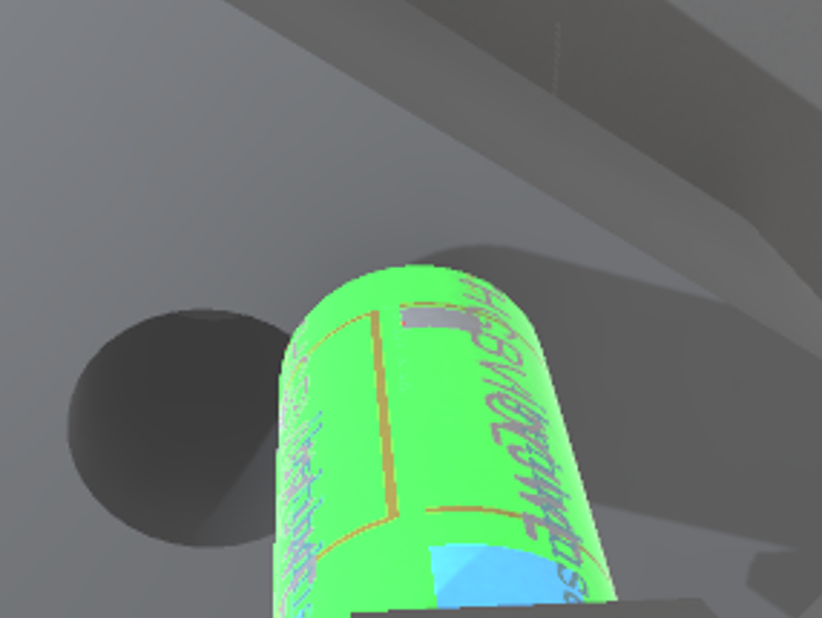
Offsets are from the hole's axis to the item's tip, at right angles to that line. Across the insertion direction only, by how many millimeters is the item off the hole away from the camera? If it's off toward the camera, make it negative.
-6.1 mm
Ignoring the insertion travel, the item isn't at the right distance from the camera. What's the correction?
Move it farther from the camera.
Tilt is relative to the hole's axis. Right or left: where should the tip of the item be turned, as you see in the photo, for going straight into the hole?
left
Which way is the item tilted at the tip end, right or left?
Right
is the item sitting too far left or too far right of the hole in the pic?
too far right
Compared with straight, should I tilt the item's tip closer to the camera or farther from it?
Farther from the camera.
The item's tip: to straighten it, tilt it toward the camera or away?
Away, by 2°.
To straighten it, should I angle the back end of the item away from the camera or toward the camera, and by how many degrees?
Toward the camera, 2 degrees
